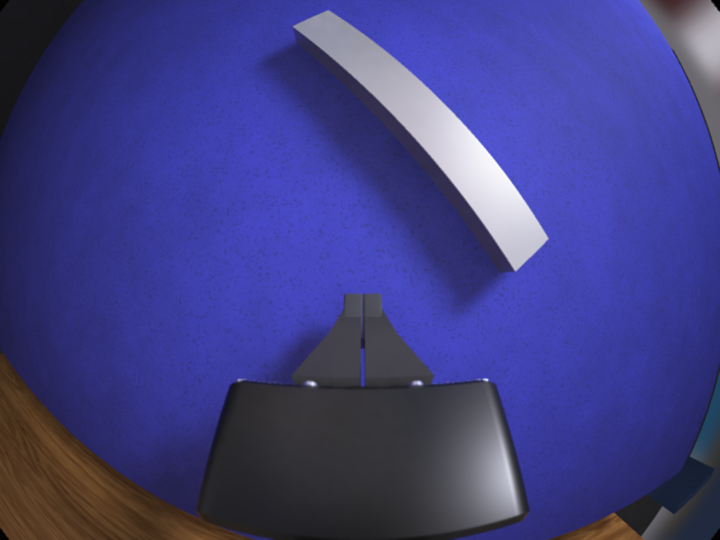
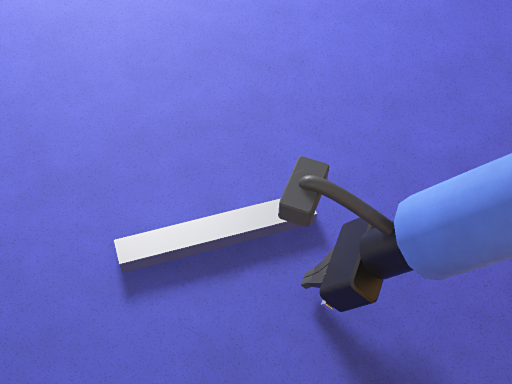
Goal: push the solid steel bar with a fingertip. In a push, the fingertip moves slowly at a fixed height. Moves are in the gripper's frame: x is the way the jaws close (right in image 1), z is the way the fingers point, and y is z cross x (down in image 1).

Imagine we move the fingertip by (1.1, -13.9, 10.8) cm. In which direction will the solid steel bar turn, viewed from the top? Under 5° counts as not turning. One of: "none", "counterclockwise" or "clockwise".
clockwise

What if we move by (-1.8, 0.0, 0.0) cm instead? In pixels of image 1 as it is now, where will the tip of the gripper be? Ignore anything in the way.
(327, 299)

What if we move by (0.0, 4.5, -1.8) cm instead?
(362, 378)

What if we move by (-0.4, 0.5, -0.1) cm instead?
(354, 307)

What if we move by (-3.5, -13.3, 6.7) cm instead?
(299, 36)
